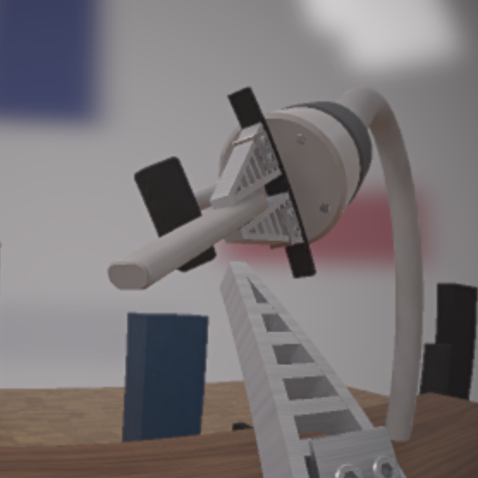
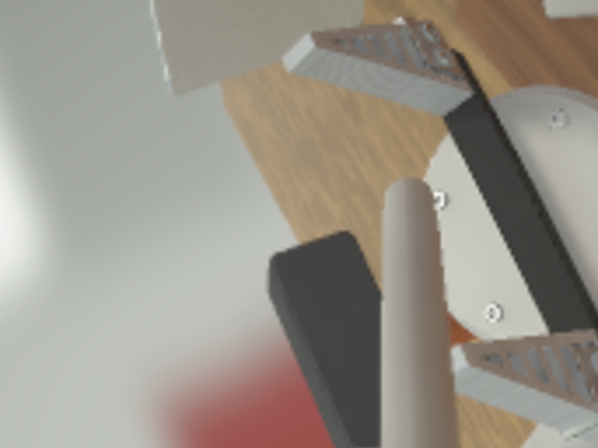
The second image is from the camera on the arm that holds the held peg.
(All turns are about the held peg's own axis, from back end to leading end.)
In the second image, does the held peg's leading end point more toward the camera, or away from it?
away
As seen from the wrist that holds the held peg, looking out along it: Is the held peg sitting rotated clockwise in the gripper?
no
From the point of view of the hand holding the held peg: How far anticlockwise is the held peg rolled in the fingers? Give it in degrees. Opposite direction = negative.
7.8
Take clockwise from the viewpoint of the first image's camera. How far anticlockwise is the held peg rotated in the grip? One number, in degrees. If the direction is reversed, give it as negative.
-7.8
